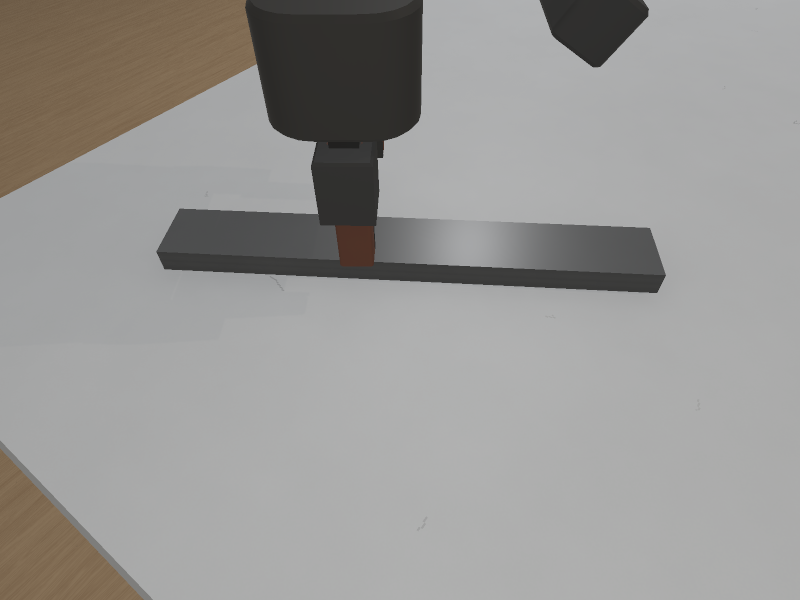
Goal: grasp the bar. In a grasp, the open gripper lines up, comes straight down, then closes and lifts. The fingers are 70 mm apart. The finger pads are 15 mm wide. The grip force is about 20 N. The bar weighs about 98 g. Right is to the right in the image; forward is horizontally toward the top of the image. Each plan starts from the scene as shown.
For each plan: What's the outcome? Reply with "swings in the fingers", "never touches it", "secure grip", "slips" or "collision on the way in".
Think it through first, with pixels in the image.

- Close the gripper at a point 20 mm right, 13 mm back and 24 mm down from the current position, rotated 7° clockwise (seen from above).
Open fingertips: (394, 300) and (414, 208)
Their height above the table: 6 mm
Way in: clear.
The fingers overlap it by 7 mm from their tips.
Width at the pads: 34 mm
Once gripped, the pads press on it head-on.
Weight: about 98 g
Center of mass: (406, 248), 1 mm horizontally from the middle of where it's gripped
The pads can hold that.
Answer: secure grip

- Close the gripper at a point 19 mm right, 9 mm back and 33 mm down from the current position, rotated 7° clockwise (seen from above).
Open fingertips: (393, 306) and (412, 215)
Their height above the table: -3 mm
Way in: a finger hits the table at (407, 306).
Answer: collision on the way in

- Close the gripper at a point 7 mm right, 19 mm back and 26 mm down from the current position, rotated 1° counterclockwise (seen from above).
Open fingertips: (377, 313) and (382, 217)
Their height above the table: 4 mm
Way in: clear.
The fingers overlap it by 9 mm from their tips.
Width at the pads: 34 mm
Once gripped, the pads press on it head-on.
Weight: about 98 g
Center of mass: (406, 248), 13 mm horizontally from the middle of where it's gripped
The pads can hold that.
Answer: secure grip

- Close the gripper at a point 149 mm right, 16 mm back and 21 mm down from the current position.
Open fingertips: (680, 299) and (641, 204)
Their height above the table: 9 mm
Way in: clear.
The fingers overlap it by 3 mm from their tips.
Width at the pads: 34 mm
Once gripped, the pads press on it head-on.
Weight: about 98 g
Center of mass: (406, 248), 124 mm horizontally from the middle of where it's gripped
The pads can hold that.
Answer: secure grip

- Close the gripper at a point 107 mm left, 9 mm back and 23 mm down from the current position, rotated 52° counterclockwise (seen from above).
Open fingertips: (126, 219) and (204, 276)
Their height above the table: 7 mm
Way in: clear.
The fingers overlap it by 5 mm from their tips.
They meet a corner or a slope.
That's too steep for friction to hold.
Answer: slips
